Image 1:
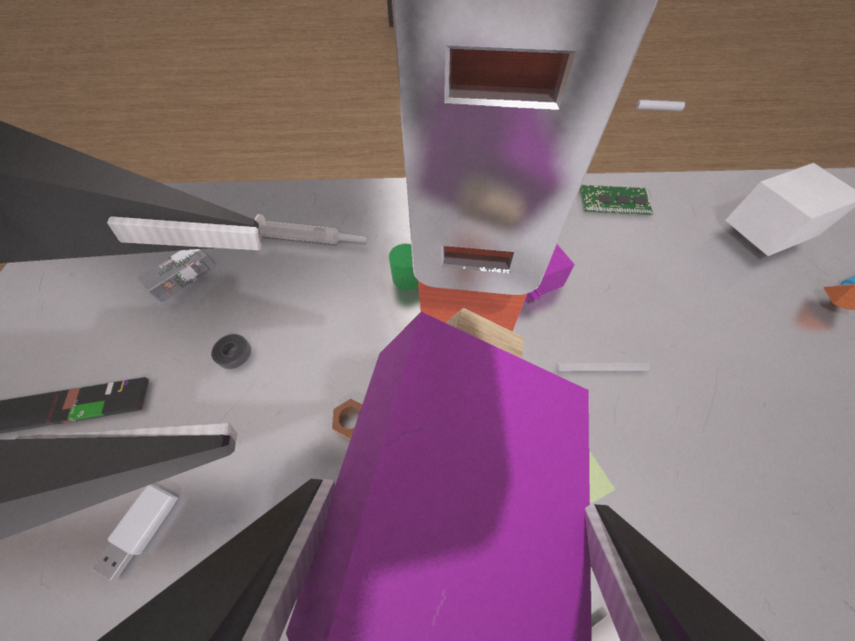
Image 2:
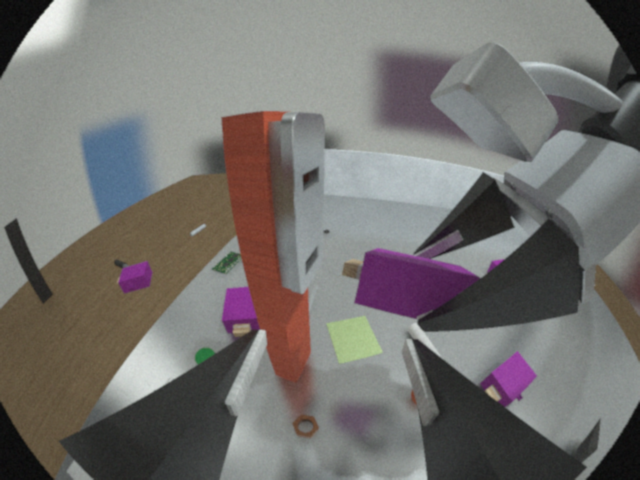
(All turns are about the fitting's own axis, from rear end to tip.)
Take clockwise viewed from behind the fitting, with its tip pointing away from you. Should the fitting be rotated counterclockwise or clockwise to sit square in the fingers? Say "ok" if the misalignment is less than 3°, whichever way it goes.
counterclockwise

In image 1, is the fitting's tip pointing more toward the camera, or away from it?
away

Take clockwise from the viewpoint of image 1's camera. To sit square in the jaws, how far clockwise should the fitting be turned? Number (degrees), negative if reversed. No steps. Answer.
-27

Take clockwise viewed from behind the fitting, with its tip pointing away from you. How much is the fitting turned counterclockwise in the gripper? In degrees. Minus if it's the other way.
-27

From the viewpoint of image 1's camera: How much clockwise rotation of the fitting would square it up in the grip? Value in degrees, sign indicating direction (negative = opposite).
-27
